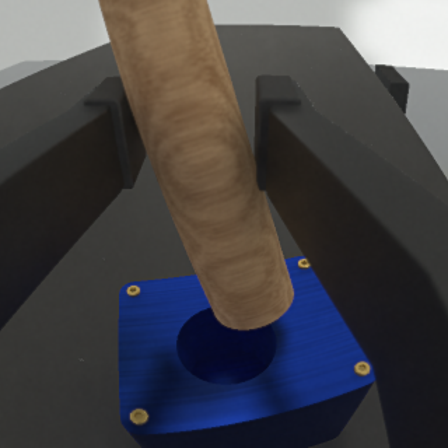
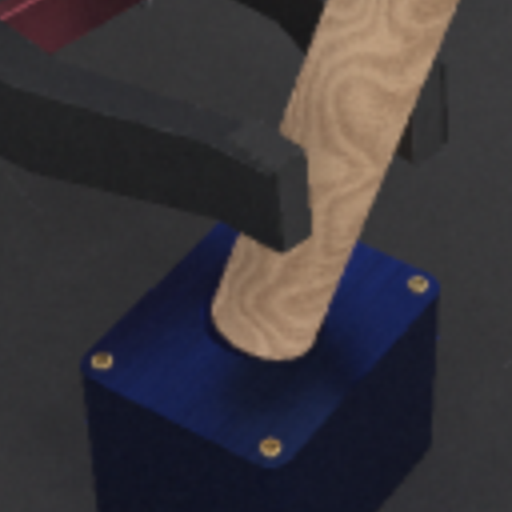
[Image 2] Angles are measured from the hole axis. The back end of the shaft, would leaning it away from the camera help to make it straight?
No

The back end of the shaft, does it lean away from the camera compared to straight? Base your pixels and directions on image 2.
Yes

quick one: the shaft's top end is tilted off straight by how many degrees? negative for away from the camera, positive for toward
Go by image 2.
-3°

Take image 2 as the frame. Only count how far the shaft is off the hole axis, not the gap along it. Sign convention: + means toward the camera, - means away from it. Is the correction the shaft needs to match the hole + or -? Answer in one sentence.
The correction is -.

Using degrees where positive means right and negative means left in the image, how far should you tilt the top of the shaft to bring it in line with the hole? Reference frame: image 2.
-18°
